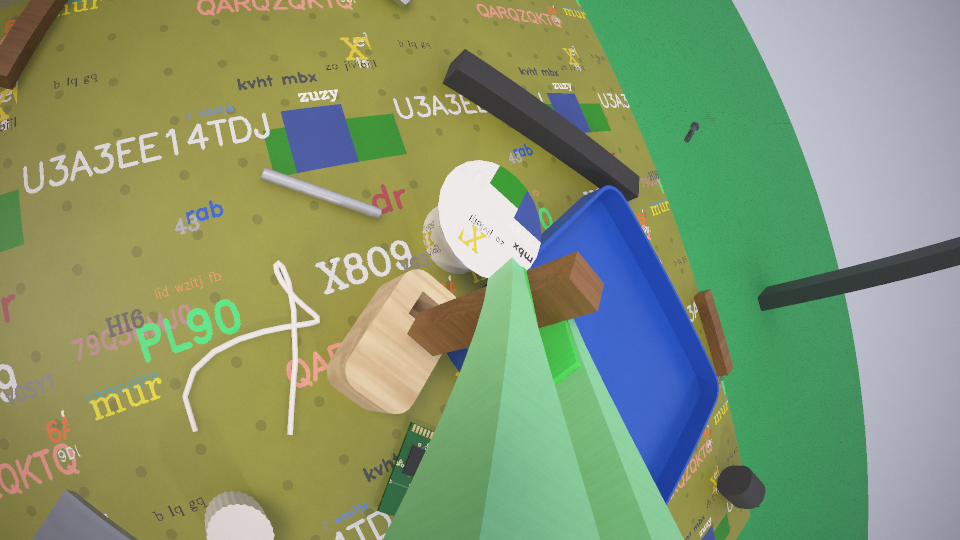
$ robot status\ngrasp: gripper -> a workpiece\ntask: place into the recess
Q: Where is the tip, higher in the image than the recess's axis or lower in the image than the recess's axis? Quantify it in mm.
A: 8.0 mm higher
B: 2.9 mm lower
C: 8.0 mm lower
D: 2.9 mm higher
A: C
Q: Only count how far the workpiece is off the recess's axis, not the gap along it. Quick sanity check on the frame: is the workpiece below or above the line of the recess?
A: Below
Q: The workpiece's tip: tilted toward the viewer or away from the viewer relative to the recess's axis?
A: Toward
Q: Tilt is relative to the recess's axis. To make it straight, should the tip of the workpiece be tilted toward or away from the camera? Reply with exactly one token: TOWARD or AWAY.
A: AWAY
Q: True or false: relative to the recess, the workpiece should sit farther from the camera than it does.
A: True
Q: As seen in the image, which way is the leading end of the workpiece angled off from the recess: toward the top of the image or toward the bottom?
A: bottom
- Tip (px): [425, 334]
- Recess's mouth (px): [429, 313]
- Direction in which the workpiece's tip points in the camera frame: [-0.68, 0.29, 0.68]
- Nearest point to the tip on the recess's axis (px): [439, 310]
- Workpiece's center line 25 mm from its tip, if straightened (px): [458, 327]
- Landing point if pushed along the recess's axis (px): [416, 336]
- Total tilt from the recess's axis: 11°
